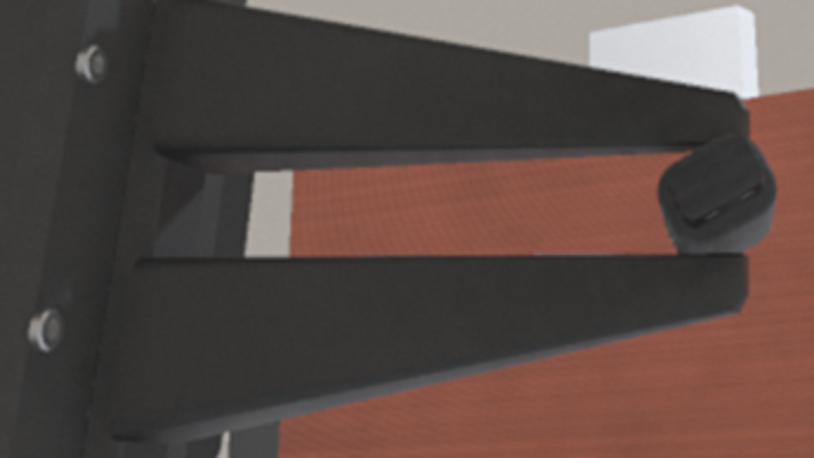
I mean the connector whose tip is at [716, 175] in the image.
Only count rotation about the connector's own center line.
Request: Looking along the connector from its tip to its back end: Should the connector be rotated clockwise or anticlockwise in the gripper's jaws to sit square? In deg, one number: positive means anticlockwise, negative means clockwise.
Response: -30

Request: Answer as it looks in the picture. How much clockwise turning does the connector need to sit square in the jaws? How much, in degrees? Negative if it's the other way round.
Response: 30

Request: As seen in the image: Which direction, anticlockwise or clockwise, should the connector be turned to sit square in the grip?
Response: Clockwise

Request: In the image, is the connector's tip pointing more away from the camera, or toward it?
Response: Toward

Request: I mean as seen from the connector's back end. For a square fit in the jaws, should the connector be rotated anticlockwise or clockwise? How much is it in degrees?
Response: Anticlockwise, 30°
